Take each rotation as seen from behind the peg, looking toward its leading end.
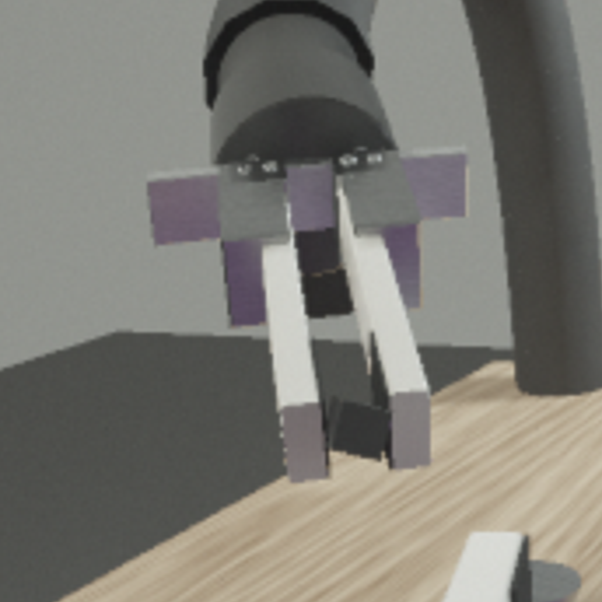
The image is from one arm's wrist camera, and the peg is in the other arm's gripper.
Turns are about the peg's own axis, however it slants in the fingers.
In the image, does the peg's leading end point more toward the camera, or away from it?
toward
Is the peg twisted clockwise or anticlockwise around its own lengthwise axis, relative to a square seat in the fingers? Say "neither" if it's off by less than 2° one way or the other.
anticlockwise
